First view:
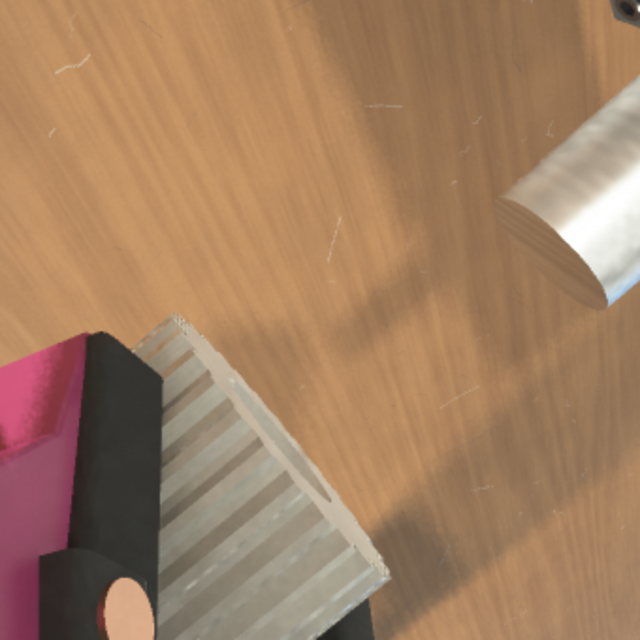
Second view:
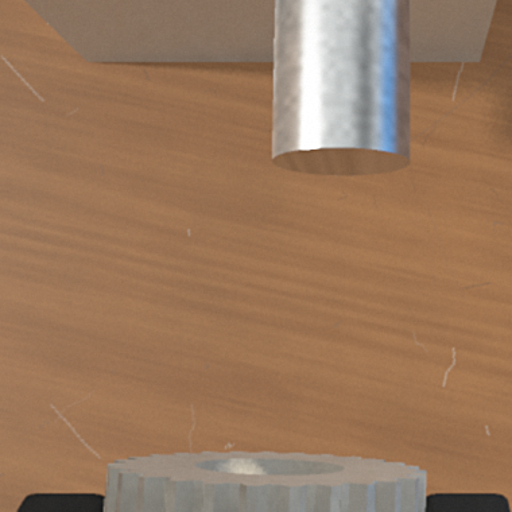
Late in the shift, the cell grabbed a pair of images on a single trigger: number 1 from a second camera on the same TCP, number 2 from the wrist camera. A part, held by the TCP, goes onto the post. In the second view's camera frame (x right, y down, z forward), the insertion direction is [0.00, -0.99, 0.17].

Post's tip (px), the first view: (548, 254)
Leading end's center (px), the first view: (280, 438)
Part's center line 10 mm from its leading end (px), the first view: (191, 511)
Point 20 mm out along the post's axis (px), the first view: (376, 400)
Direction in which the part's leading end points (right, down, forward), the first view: [0.76, -0.64, -0.06]
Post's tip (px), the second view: (341, 162)
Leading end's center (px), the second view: (270, 466)
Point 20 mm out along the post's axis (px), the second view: (339, 371)
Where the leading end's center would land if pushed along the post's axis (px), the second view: (276, 160)
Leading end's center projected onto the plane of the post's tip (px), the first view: (537, 217)
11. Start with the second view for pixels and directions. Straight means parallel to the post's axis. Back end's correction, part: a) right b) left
a
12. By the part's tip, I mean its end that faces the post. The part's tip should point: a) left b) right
a
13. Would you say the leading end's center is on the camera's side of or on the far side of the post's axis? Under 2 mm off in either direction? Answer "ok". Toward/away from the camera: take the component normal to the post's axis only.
ok
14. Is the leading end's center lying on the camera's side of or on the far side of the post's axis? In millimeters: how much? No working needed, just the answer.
Camera's side, 0.4 mm
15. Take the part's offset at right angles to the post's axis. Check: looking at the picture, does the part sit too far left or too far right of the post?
Too far left
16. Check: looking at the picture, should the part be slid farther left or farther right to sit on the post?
Farther right
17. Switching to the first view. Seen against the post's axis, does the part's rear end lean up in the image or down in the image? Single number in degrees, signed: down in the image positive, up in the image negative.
-1
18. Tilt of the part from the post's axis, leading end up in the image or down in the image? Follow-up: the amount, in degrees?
Down, 1 degree
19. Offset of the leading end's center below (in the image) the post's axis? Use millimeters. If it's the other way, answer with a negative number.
-2.9
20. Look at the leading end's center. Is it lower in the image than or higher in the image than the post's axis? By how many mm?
Higher, 2.9 mm
